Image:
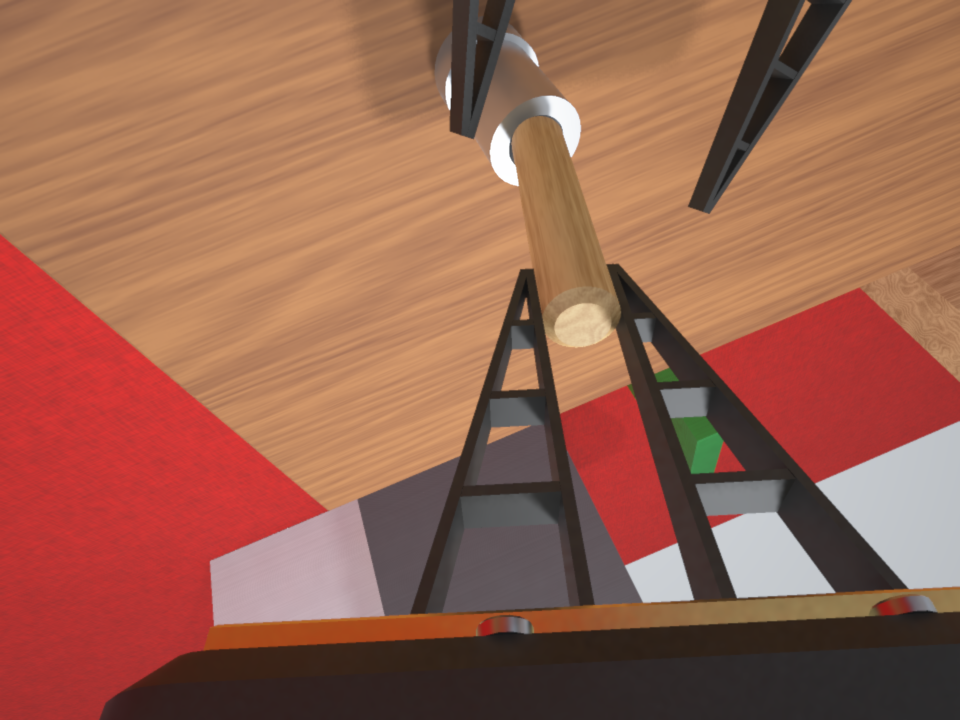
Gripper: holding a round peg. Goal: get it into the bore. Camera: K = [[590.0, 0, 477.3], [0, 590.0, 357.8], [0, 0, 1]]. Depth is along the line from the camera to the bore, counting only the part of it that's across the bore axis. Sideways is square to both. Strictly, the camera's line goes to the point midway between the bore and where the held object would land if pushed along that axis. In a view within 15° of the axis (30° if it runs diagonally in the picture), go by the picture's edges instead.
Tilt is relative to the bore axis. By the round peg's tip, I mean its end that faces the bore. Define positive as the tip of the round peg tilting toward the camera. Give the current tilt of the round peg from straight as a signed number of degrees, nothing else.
-16

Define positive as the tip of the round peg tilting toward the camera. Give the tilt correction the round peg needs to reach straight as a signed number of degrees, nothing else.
16

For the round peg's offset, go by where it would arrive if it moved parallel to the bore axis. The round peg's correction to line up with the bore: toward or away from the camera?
Away

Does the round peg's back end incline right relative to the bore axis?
no

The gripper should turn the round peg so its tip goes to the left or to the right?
So the tip goes to the left.
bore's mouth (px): (536, 143)
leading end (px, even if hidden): (536, 139)
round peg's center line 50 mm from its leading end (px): (562, 241)
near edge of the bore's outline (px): (521, 123)
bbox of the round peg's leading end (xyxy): [518, 120, 555, 156]
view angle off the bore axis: 39°
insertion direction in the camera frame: [-0.33, -0.74, 0.59]
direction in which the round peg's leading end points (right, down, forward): [-0.03, -0.69, 0.72]
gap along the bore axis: 3.4 mm
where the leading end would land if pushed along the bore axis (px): (532, 132)
